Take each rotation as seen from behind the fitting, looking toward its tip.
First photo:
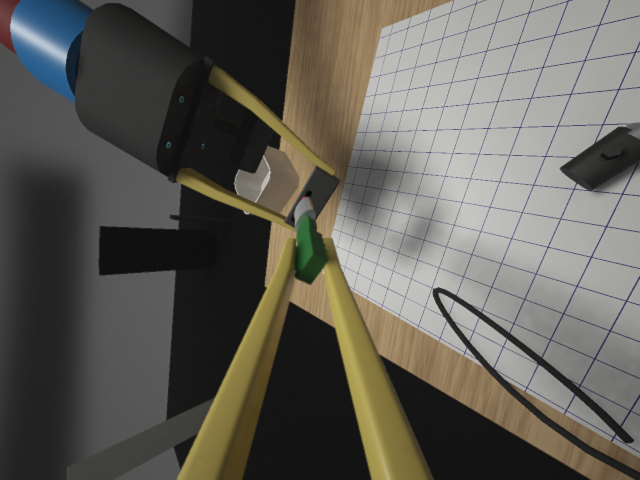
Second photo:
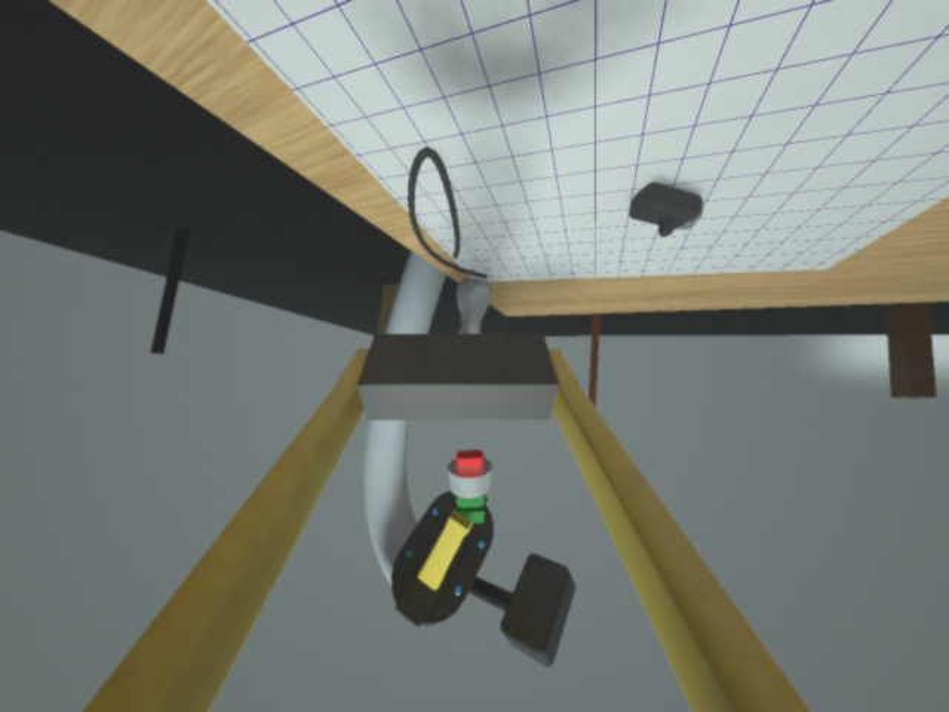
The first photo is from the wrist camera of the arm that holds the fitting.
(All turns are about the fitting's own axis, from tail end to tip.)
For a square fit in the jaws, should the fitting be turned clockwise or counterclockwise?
counterclockwise
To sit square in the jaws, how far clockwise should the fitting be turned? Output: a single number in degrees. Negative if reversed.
-32
